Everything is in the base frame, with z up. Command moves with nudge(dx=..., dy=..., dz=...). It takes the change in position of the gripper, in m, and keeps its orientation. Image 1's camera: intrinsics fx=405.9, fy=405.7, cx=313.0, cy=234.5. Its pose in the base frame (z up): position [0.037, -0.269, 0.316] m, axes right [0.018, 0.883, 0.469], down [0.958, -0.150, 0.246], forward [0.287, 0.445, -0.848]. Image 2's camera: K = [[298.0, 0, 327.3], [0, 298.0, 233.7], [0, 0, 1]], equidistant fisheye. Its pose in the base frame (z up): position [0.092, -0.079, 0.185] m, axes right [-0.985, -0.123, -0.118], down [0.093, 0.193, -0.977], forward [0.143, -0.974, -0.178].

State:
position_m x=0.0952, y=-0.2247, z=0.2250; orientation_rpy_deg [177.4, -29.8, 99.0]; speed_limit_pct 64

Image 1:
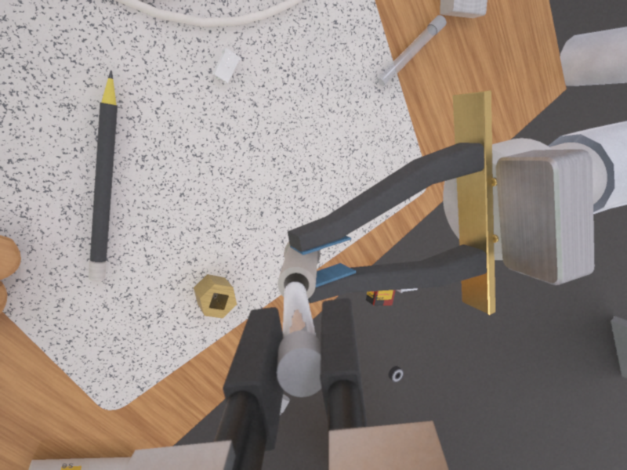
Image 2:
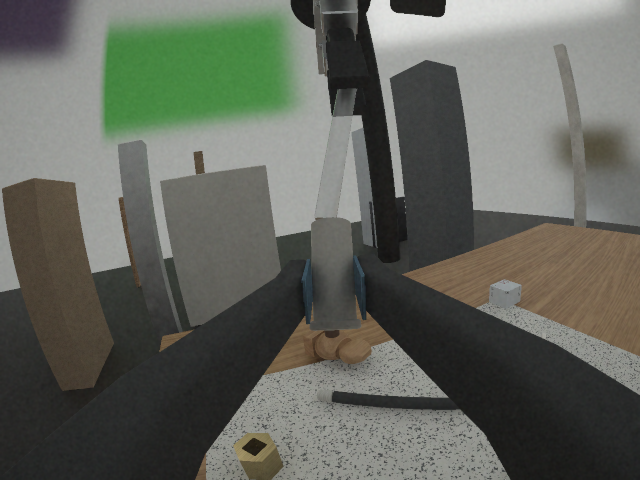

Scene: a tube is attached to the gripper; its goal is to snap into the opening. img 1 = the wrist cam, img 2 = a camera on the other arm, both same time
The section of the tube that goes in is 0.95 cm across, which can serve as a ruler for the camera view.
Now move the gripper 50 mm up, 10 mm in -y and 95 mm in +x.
nudge(dx=0.0950, dy=-0.0100, dz=0.0500)
